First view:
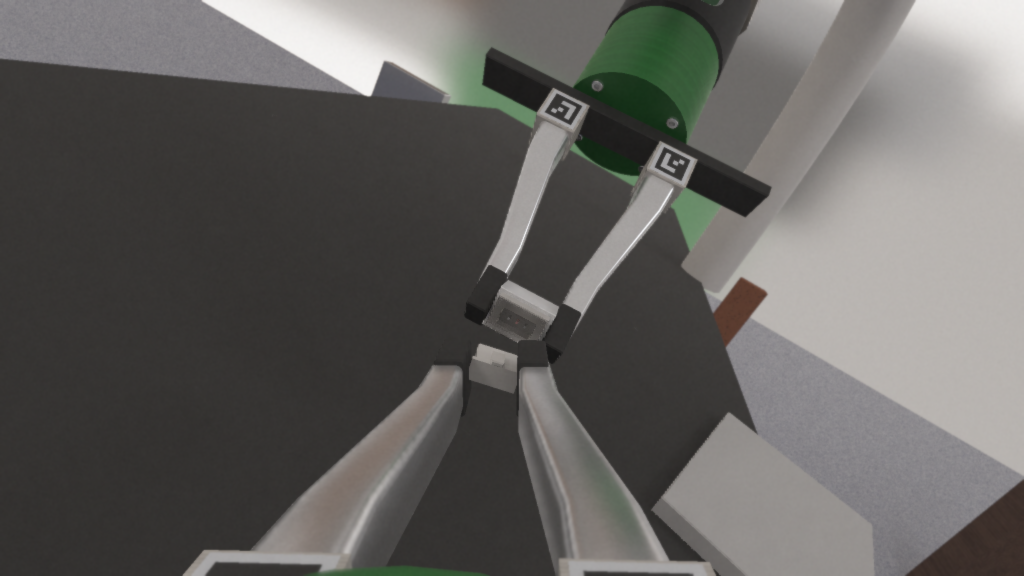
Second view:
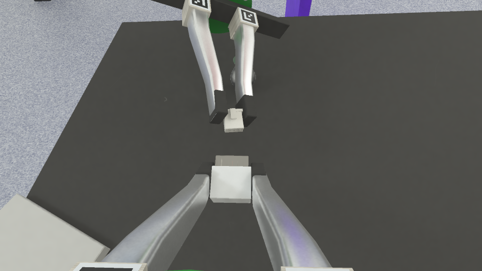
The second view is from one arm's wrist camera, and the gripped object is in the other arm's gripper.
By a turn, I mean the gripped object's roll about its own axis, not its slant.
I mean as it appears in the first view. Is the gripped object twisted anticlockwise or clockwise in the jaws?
clockwise
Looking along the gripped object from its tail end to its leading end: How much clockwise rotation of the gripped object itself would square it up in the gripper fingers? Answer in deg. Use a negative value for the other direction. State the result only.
-18
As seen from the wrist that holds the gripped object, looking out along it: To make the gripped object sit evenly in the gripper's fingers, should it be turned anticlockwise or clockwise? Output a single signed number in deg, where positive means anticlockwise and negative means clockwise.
18
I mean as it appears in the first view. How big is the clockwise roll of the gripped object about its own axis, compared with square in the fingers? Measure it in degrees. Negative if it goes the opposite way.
18
